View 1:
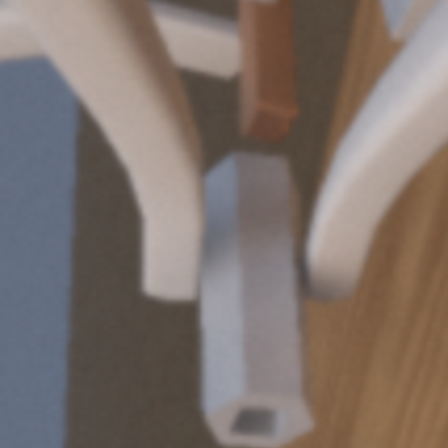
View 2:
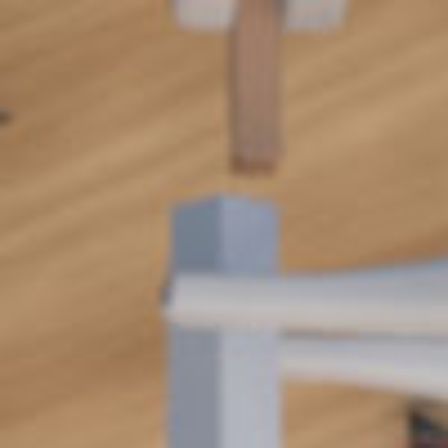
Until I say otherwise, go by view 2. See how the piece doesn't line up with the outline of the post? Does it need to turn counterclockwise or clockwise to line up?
clockwise

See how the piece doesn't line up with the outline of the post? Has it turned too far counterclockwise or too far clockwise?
counterclockwise

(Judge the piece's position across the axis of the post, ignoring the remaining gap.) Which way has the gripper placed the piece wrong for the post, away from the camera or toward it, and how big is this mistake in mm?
Toward the camera, 2.0 mm.

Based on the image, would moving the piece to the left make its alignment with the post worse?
Yes

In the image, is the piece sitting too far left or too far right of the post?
Left
